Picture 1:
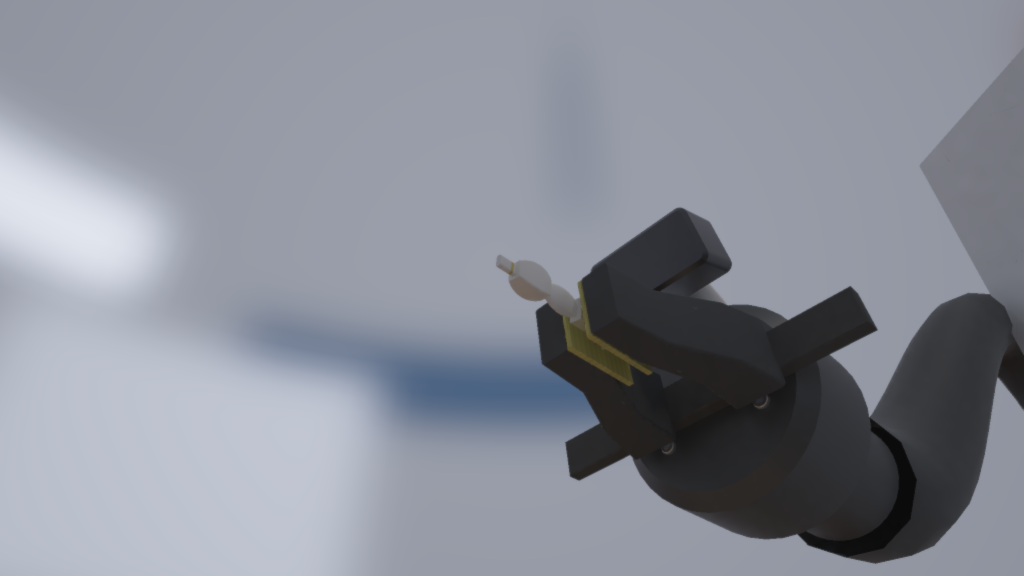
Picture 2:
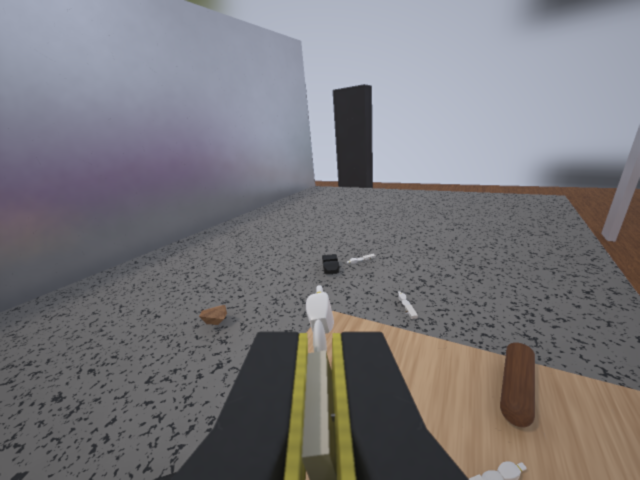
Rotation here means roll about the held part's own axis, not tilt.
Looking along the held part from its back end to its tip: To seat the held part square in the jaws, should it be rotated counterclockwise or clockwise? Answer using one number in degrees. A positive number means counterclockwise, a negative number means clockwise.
-12

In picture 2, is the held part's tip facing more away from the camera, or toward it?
Away

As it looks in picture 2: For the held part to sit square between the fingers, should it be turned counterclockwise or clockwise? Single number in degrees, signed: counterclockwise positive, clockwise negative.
-12

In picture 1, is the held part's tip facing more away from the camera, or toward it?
Toward
